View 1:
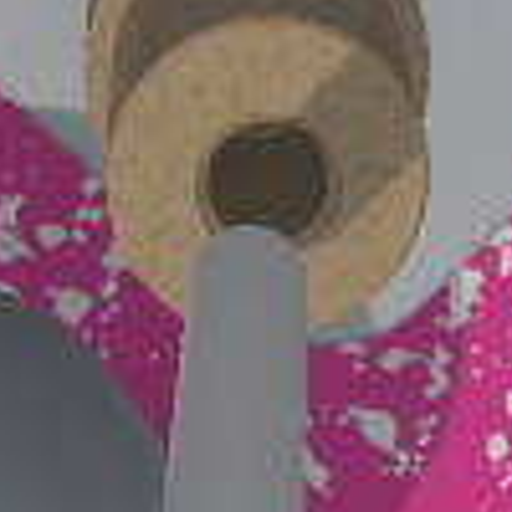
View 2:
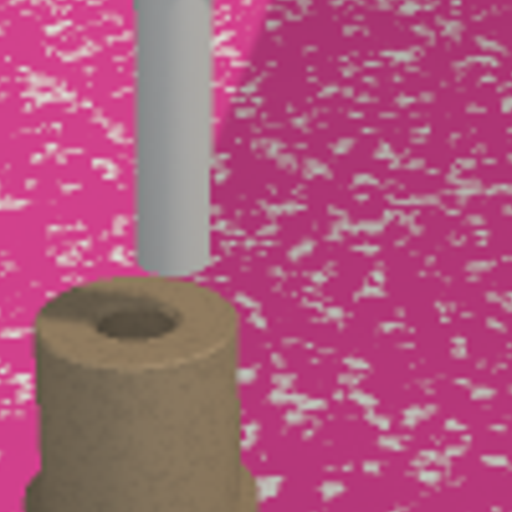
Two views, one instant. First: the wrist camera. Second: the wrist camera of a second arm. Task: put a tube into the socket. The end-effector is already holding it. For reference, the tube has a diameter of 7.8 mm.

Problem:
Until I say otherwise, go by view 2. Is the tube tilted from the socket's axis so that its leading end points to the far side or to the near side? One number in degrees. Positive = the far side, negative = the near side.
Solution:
3
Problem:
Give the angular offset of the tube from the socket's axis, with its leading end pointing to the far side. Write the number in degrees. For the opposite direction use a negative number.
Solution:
3
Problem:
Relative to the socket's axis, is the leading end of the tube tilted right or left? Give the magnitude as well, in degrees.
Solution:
left, 1°
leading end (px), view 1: [248, 283]
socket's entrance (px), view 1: [268, 187]
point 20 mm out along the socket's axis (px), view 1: [280, 311]
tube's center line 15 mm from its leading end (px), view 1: [242, 384]
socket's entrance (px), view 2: [135, 318]
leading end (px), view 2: [172, 258]
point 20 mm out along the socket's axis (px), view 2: [129, 143]
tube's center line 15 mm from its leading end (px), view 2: [173, 128]
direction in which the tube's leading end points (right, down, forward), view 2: [0.01, 0.88, 0.48]
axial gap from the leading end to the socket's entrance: 6.7 mm
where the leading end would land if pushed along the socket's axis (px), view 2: [174, 316]
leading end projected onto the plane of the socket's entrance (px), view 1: [245, 243]
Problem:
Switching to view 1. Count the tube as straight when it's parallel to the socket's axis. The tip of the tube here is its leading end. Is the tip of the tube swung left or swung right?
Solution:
It's swung right.
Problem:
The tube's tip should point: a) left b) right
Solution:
a
